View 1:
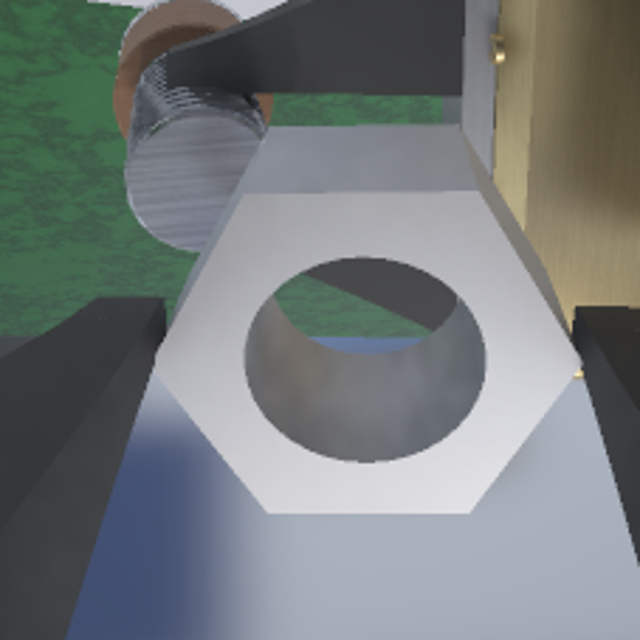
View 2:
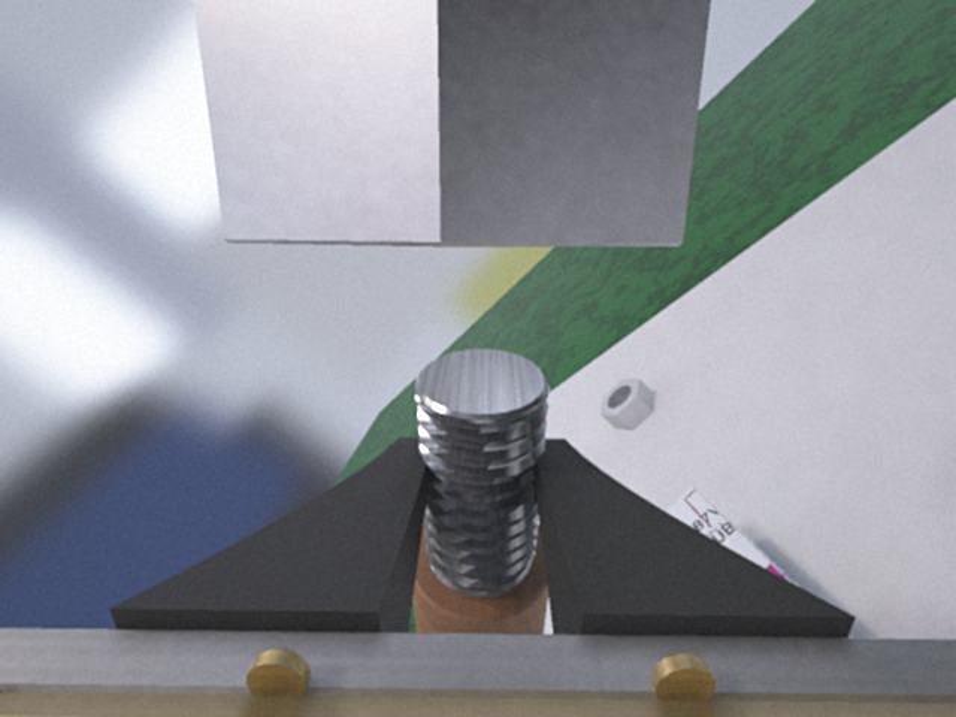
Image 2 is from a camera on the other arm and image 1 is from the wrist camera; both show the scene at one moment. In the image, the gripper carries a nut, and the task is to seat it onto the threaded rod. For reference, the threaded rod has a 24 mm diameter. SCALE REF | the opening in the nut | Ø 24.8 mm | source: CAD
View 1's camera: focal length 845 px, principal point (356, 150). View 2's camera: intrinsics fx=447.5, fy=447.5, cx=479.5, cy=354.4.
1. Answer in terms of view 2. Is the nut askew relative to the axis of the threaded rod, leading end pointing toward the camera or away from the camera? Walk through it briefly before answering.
If it were straight, the nut would be seen about 76° from end-on
It's seen about 89° from end-on
Its back end leans 89 - 76 = 13° away from the camera, so its leading end points toward the camera
So: Toward
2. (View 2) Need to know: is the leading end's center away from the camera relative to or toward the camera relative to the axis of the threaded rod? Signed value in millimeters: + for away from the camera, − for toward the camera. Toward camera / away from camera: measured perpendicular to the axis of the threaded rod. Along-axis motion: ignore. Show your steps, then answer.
View 2: leading end at (459, 243), threaded rod at (481, 377)
View 1: leading end at (367, 270), threaded rod at (205, 184)
Let g be the gap along the axis, d the offset away from view 2's camera, and s the offset to the right in view 2
s ≈ -2.9 mm
In view 2 it looks 14.4 mm out along the axis: 0.86 g + 0.51 d + 0.01 s = 14.4
In view 1 it looks 18.4 mm across the axis (right is positive): -1.0 d + 0.01 s = 18.4
Solving: g = 27.7 mm, d = -18.4 mm
So: -18.4
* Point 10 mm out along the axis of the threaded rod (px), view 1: (208, 211)
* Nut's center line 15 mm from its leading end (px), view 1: (365, 336)
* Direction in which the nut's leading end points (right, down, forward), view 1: [0.02, -0.34, 0.94]
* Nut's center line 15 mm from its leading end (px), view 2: (459, 88)
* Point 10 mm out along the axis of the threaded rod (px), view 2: (482, 324)
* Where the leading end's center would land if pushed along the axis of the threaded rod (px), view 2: (463, 446)
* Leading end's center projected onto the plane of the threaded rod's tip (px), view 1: (327, 187)
